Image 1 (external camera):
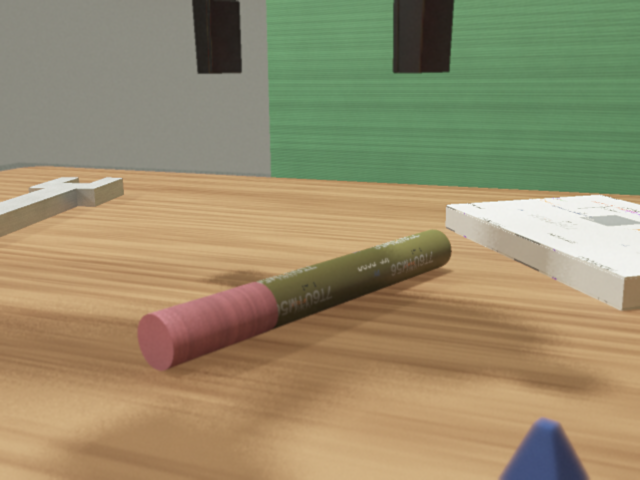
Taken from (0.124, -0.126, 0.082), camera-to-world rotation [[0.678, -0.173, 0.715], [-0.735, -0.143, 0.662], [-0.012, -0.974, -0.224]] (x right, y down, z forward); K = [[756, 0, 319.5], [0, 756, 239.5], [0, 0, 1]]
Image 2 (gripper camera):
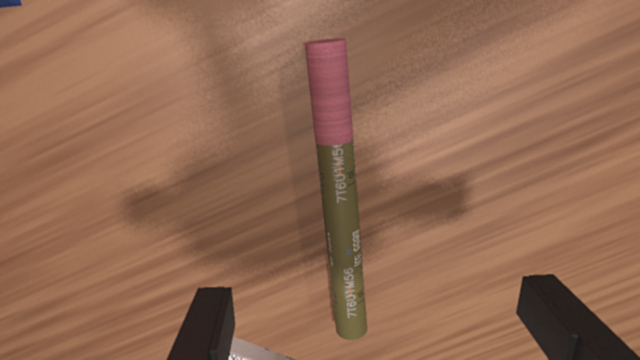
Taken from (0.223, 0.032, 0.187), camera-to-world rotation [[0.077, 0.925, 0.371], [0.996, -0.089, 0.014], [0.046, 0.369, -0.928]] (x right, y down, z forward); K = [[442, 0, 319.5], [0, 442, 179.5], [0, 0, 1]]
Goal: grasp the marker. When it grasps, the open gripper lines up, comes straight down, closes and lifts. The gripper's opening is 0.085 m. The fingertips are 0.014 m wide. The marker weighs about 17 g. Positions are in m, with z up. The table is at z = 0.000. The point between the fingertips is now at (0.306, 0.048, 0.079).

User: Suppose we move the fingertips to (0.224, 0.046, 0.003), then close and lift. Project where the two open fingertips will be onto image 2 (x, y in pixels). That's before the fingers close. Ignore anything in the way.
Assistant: (224, 6) and (443, 2)

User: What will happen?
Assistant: The fingers miss it, and close on air.

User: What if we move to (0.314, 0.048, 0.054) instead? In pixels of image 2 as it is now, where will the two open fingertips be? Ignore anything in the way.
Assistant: (247, 280) and (484, 271)

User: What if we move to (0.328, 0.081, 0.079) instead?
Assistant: (350, 355) and (614, 343)
